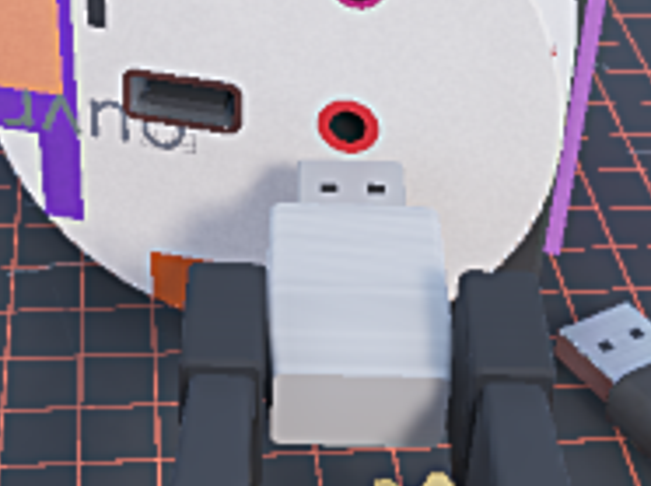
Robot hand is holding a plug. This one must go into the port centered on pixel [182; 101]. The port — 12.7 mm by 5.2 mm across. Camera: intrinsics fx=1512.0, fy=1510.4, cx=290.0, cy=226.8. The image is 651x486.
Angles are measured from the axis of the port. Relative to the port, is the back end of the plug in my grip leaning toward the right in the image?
Yes

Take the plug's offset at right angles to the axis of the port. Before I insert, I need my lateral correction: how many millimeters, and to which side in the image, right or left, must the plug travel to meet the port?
21 mm, left

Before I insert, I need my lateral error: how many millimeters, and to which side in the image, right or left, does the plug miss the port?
21 mm, right

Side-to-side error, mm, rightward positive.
21 mm
